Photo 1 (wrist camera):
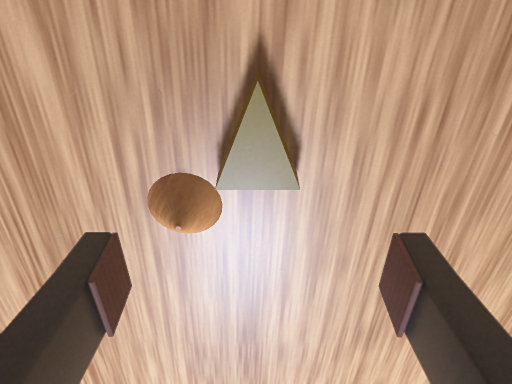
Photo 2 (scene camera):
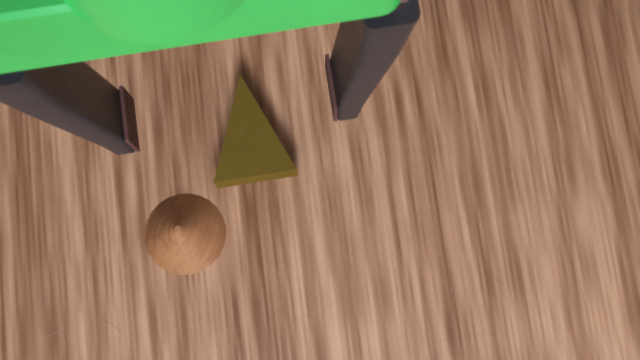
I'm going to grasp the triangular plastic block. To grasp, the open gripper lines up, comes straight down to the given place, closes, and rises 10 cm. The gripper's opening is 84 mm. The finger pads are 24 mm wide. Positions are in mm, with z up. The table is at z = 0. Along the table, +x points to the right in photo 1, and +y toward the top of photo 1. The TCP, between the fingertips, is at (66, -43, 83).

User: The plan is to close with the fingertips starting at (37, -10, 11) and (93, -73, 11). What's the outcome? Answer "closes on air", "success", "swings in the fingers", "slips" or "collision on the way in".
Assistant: success
